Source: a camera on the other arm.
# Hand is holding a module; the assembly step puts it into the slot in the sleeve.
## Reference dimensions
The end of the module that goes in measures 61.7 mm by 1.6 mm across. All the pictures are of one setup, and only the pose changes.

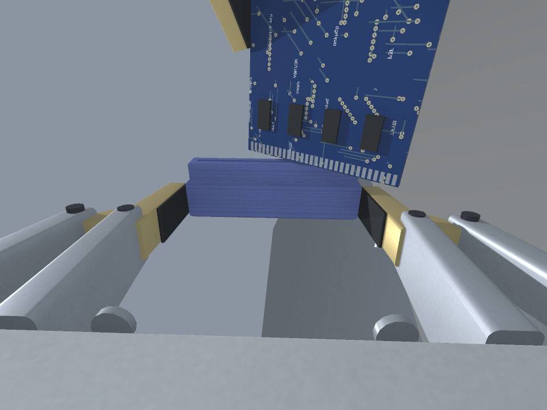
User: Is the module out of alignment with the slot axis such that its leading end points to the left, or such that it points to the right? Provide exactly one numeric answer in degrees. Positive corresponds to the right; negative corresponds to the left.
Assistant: -3
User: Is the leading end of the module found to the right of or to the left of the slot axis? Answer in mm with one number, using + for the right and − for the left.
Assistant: 15.7

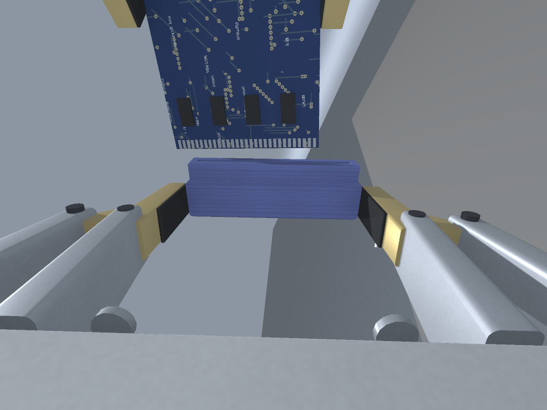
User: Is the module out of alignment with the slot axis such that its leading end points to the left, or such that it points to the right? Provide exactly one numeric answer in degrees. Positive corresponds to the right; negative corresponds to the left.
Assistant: 4
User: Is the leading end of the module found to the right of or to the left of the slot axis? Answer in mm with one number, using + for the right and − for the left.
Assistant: -11.8

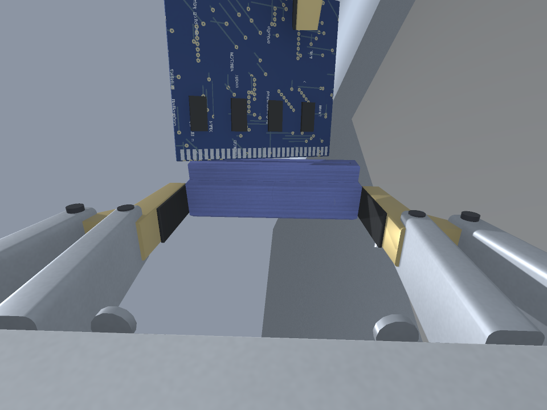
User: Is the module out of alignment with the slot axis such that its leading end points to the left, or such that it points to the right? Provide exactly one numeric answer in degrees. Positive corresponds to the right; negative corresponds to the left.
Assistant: -1
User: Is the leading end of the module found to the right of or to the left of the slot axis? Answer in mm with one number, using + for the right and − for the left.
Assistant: -5.1

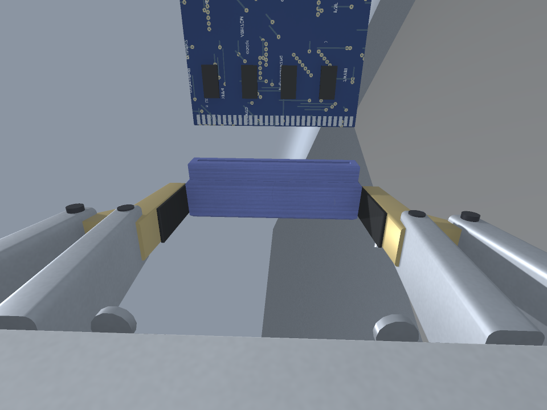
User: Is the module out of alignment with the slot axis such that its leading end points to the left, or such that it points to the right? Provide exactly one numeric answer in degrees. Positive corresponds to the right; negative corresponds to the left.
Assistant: 0
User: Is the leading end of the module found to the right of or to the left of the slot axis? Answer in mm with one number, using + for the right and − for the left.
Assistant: 0.0

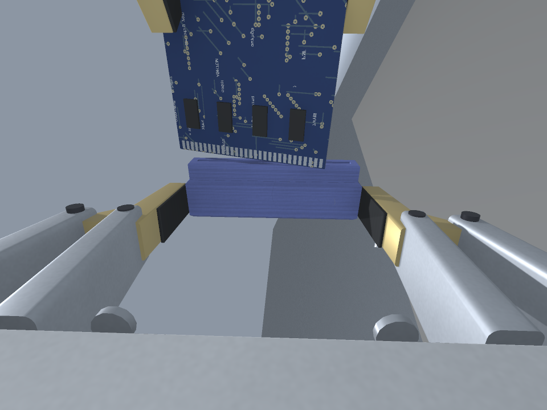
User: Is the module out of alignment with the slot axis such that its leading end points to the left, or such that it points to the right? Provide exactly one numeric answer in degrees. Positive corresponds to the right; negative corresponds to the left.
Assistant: -1
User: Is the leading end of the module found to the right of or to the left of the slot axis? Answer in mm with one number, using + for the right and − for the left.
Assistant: -10.1

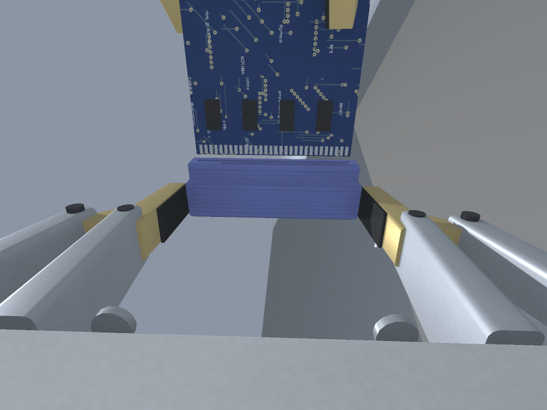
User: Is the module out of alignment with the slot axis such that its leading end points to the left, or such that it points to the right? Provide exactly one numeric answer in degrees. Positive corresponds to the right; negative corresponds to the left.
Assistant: 0
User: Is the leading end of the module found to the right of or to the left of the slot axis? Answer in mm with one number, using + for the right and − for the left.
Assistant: -0.3

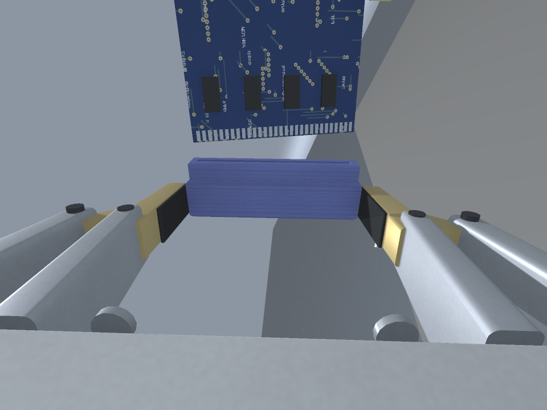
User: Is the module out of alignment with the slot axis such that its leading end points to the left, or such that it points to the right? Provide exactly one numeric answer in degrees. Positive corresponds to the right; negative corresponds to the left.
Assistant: 2
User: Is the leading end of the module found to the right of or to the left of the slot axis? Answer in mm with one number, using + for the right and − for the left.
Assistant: 1.5

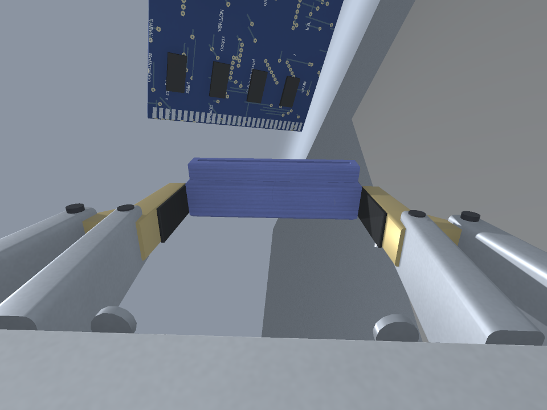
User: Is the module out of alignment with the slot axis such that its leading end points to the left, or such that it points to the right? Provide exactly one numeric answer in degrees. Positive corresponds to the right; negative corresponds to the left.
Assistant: -13
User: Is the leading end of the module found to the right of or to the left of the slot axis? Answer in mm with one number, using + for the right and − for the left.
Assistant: -15.1
